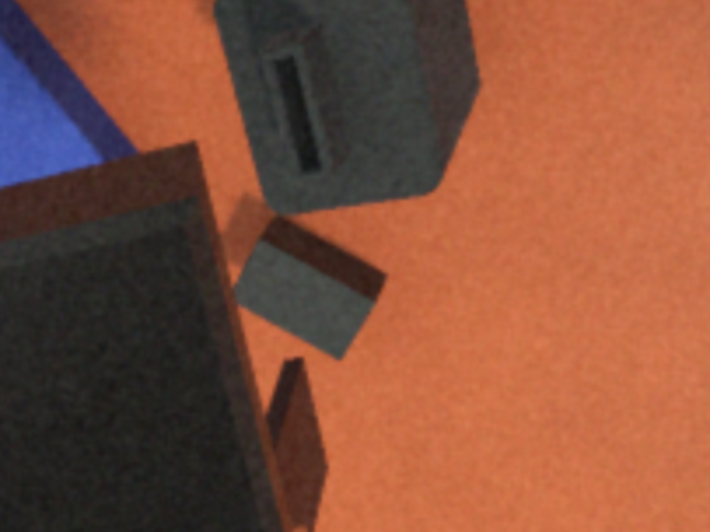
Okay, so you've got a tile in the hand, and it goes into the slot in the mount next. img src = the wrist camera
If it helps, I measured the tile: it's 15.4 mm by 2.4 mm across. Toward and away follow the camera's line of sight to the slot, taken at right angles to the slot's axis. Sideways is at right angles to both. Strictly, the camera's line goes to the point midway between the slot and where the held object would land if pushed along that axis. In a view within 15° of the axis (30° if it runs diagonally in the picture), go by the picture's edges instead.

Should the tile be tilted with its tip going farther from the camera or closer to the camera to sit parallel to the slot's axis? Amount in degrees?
Closer, 4°

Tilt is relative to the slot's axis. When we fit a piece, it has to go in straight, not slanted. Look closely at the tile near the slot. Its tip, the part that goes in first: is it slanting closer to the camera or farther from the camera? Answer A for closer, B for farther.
B

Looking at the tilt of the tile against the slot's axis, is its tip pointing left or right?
Left

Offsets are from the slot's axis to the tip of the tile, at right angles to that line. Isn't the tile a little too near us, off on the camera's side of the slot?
No

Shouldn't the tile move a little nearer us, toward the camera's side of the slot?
Yes
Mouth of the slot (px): (296, 116)
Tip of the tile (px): (306, 413)
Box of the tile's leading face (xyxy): [284, 355, 328, 468]
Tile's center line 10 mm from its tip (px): (294, 460)
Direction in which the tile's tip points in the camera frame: [0.24, -0.46, 0.85]
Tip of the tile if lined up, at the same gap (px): (217, 214)
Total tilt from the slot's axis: 6°
